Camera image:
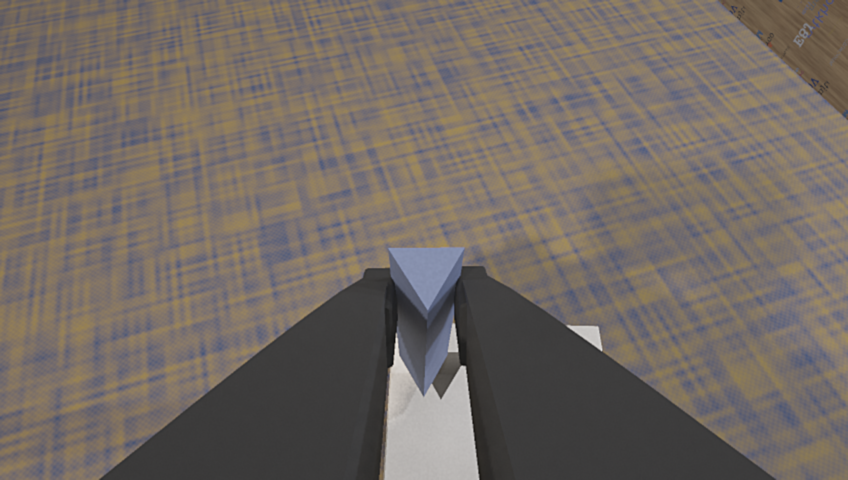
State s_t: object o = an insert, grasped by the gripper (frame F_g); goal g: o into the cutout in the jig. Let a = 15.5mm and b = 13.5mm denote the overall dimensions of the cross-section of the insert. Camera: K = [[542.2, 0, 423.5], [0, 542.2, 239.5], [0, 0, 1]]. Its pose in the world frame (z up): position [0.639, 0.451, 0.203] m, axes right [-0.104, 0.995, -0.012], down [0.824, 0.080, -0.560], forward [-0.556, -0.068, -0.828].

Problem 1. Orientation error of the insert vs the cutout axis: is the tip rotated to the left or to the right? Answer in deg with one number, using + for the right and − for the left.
-1

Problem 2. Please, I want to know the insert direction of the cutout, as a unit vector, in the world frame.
[0.00, 0.00, -1.00]

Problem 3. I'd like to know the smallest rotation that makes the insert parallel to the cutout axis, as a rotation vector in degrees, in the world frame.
[2, -5, 0]

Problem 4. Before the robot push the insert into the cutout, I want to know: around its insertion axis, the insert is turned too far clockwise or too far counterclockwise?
Too far counterclockwise

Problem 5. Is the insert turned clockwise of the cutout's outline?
No.

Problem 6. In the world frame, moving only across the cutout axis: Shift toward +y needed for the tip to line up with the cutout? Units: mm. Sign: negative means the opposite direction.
5

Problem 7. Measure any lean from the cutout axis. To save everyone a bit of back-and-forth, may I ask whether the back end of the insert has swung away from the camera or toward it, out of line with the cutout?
Toward

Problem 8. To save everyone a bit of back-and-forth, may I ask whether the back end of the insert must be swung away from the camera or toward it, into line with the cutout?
Away

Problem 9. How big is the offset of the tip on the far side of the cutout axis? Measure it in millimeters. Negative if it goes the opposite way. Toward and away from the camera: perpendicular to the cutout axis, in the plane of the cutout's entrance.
-4

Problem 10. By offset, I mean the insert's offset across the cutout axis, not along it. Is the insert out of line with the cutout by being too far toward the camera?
Yes

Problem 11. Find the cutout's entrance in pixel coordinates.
(441, 367)

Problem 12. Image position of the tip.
(423, 368)

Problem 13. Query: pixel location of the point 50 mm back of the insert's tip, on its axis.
(425, 310)

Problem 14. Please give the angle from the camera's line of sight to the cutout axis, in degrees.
21°

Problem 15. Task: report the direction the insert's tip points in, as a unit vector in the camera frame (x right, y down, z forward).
[-0.01, 0.48, 0.88]

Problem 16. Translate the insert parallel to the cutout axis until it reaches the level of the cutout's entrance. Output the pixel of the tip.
(423, 379)
